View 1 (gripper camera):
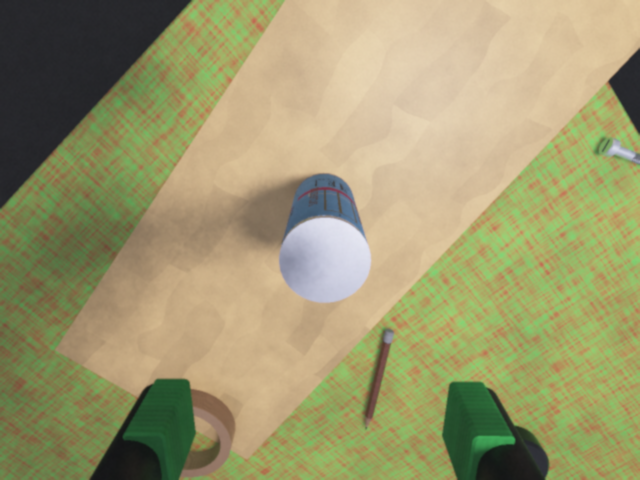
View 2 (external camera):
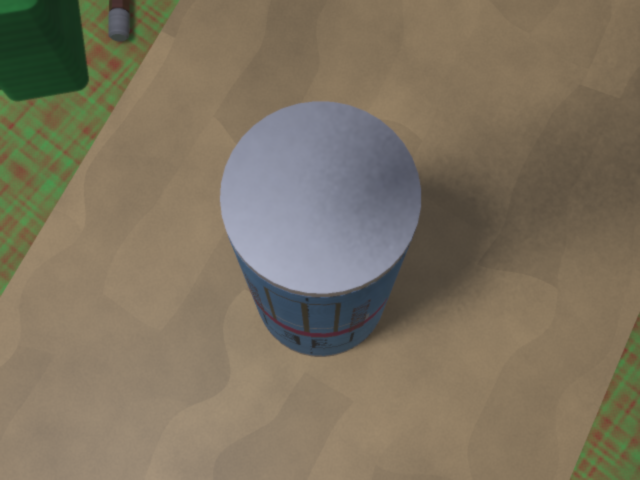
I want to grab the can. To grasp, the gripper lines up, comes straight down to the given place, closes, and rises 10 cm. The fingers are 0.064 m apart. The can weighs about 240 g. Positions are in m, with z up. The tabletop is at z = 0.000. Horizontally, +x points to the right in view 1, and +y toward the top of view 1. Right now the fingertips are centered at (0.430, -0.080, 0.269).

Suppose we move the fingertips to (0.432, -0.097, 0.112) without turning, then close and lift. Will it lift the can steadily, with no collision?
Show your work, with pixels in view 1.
Open fingertips: (274, 247) and (376, 248)
Their height above the table: 0.112 m
Way in: clear.
The fingers overlap it by 0.022 m from their tips.
Width at the pads: 0.052 m
Once gripped, the pads press on it head-on.
Weight: about 240 g
Center of mass: (324, 226), 0.000 m horizontally from the middle of where it's gripped
The pads can hold that.
Answer: Yes
